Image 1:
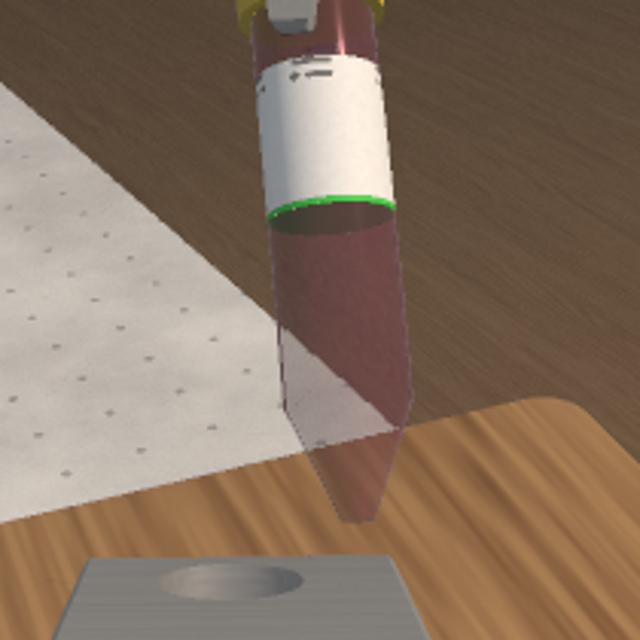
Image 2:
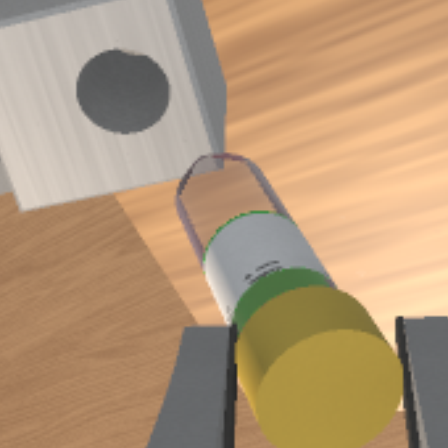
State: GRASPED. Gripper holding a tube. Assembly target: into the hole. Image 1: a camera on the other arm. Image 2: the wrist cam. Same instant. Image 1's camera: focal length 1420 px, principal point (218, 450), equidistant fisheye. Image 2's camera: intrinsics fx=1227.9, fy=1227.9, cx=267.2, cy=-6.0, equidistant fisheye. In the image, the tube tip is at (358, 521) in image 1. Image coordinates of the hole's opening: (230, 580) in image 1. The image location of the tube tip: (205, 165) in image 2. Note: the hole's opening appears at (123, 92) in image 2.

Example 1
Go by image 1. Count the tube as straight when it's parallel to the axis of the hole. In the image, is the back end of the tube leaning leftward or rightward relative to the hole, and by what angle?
Leftward, 4°
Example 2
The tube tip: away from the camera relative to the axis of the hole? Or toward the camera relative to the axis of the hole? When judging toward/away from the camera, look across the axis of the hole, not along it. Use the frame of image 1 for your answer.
away
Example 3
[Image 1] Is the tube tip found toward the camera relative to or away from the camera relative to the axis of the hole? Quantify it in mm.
away, 11.1 mm
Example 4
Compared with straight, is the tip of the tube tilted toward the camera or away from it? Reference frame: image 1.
The tip is tilted 15° toward the camera.
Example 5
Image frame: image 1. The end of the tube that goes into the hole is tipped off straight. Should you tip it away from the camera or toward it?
away
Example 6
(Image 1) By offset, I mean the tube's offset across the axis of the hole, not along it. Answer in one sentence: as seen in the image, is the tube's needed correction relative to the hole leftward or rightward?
Its needed correction is leftward.
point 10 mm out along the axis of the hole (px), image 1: (228, 490)
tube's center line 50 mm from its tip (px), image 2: (280, 305)
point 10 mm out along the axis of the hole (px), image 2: (117, 119)
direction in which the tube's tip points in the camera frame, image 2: [-0.25, -0.25, 0.94]
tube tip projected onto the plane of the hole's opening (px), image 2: (205, 153)
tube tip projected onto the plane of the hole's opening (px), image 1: (358, 556)
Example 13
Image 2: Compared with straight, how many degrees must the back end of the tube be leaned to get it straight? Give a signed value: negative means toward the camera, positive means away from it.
+9°
